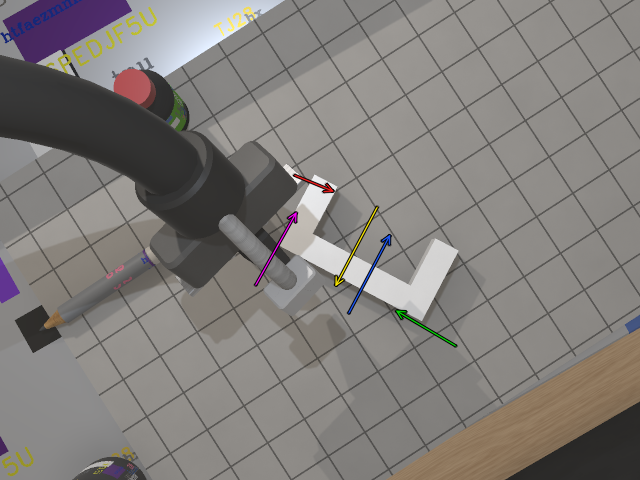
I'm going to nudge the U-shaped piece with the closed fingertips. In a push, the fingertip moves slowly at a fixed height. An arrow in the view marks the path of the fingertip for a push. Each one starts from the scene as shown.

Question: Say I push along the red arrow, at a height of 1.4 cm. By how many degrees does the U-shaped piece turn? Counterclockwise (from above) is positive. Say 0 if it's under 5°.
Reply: -10

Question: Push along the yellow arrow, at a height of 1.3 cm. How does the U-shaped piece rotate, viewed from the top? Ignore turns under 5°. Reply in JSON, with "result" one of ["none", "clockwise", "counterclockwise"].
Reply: {"result": "counterclockwise"}
